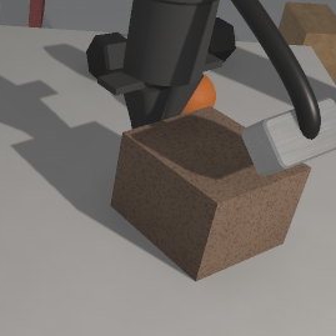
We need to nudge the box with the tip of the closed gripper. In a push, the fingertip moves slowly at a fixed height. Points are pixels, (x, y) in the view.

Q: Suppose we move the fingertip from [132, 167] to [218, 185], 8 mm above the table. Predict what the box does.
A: It slides, and turns clockwise by about 35° (seen from above).
